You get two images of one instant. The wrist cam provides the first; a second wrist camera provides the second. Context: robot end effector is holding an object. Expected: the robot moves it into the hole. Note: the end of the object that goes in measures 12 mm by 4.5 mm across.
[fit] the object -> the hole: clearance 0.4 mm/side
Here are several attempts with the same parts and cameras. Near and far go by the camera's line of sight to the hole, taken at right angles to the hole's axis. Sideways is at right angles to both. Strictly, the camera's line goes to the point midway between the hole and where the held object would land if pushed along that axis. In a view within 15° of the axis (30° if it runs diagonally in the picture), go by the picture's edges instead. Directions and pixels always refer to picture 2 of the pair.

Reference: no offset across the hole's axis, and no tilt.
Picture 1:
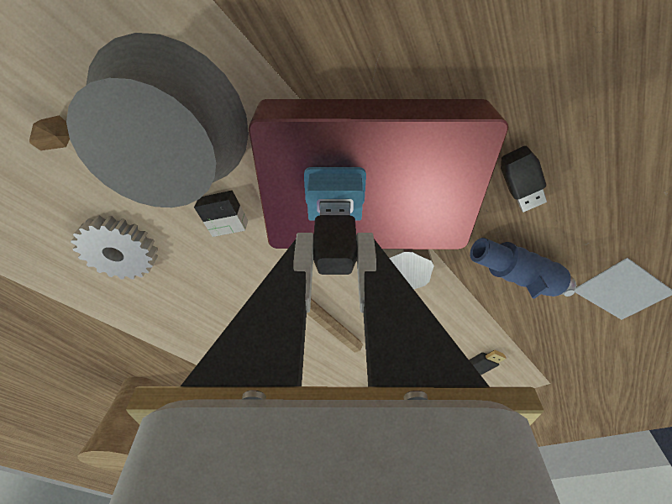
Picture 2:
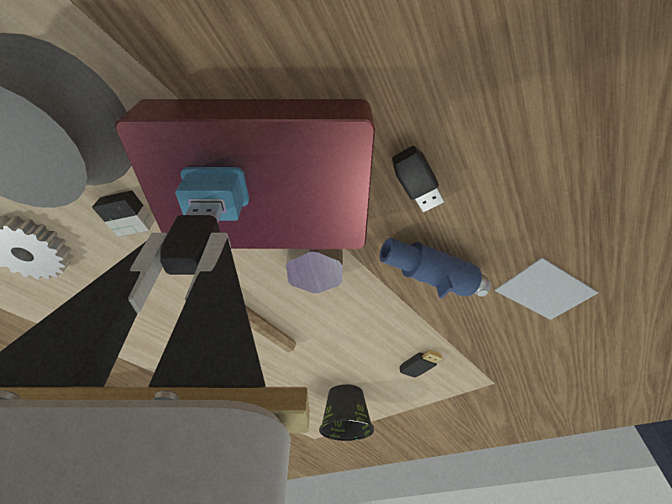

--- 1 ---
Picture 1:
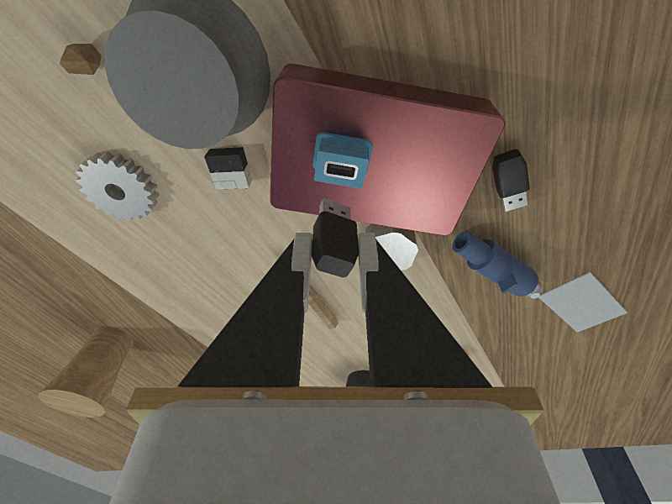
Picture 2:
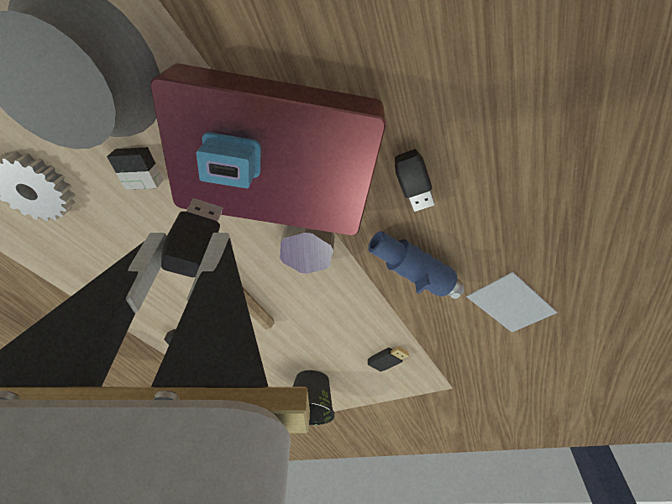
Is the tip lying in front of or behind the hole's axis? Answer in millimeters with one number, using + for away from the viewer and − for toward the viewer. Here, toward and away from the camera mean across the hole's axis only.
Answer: +5

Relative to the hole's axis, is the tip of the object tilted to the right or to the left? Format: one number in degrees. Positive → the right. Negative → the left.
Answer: -3

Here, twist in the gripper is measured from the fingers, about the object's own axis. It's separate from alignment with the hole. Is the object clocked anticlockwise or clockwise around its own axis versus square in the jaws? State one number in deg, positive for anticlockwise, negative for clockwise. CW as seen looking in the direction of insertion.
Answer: -23
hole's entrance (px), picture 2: (223, 170)
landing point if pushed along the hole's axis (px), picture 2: (222, 179)

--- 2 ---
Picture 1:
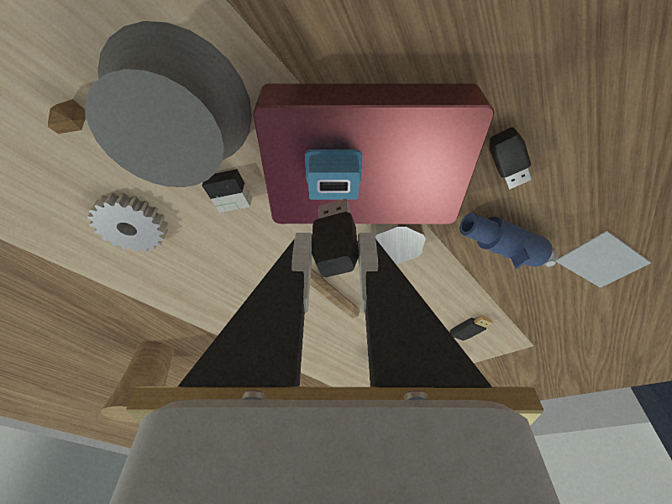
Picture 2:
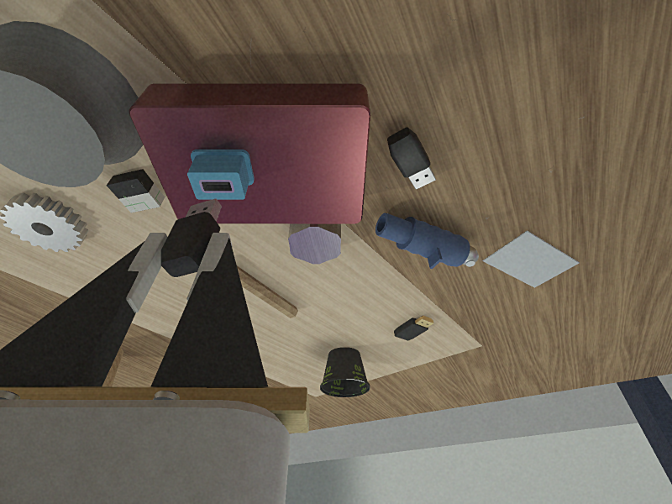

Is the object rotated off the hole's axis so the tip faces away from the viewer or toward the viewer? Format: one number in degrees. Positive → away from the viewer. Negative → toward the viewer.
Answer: +4

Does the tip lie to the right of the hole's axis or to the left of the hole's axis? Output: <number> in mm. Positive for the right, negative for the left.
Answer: -1

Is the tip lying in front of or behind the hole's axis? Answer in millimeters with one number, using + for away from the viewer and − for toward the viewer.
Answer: -3

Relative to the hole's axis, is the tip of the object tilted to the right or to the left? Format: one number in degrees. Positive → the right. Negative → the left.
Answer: +1

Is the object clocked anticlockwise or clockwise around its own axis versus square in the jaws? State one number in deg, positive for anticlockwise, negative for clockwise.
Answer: +18
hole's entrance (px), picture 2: (216, 186)
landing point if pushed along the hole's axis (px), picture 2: (215, 181)

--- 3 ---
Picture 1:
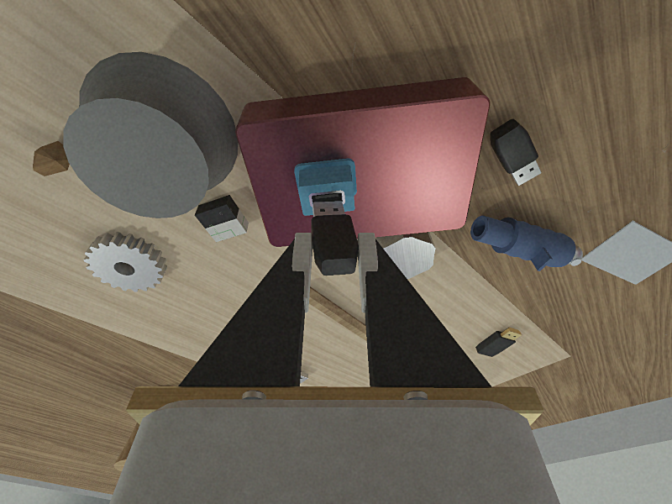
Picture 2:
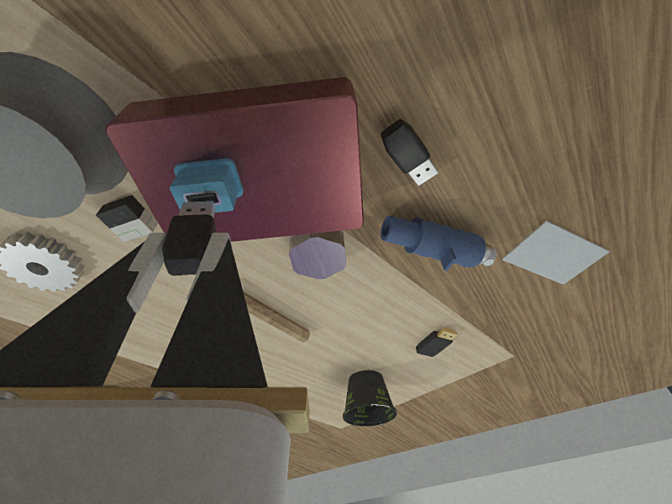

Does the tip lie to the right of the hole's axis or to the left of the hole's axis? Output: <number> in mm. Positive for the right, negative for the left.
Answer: 0

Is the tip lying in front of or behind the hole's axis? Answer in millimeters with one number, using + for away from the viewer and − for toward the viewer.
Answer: 0

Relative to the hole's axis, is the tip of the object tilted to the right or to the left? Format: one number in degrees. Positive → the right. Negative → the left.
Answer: -5

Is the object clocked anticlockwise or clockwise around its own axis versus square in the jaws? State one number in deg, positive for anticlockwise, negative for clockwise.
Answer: -3
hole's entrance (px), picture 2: (202, 199)
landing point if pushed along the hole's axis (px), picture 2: (202, 198)
